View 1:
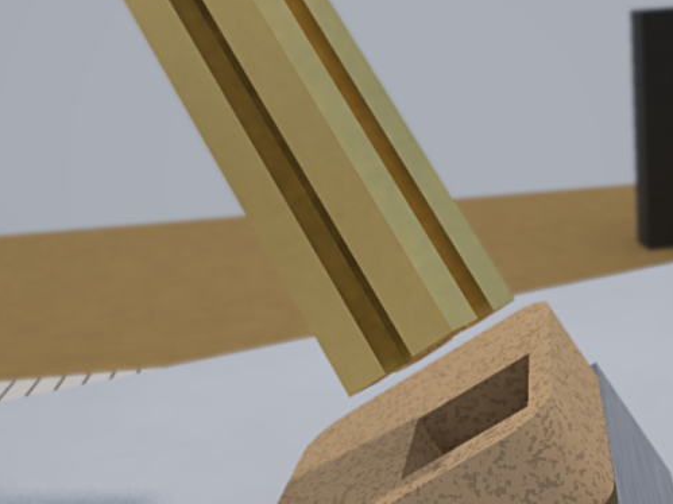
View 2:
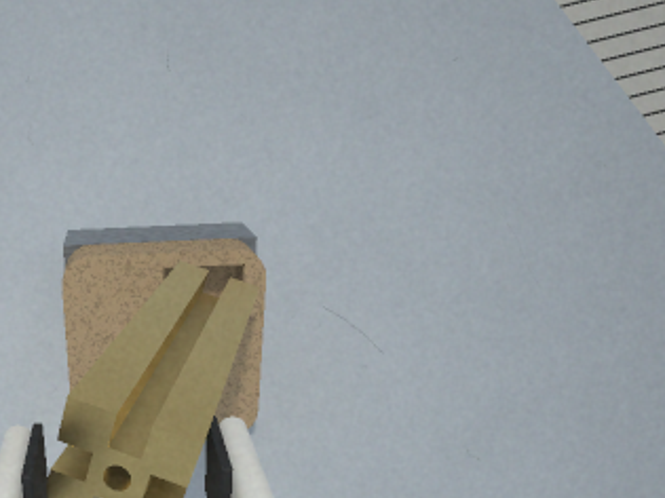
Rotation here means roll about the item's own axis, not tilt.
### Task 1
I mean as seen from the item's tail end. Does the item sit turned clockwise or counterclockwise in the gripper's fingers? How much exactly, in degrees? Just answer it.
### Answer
16.8° clockwise
